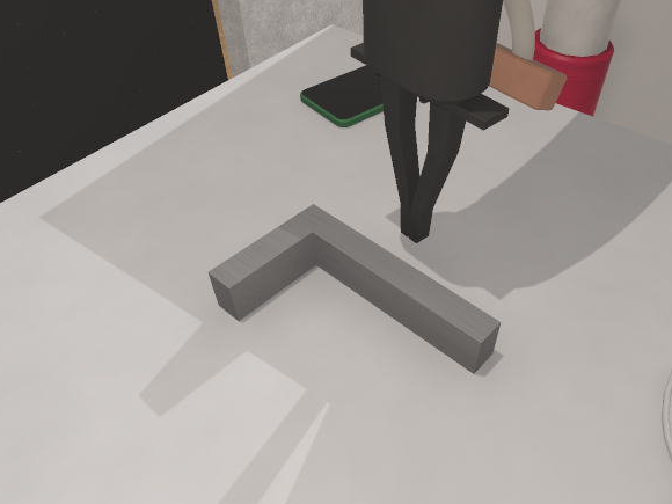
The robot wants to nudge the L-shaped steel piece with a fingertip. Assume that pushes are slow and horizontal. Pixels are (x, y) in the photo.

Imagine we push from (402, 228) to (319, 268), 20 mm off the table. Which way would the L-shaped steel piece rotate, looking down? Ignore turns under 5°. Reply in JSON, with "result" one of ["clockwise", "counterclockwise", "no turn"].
{"result": "counterclockwise"}
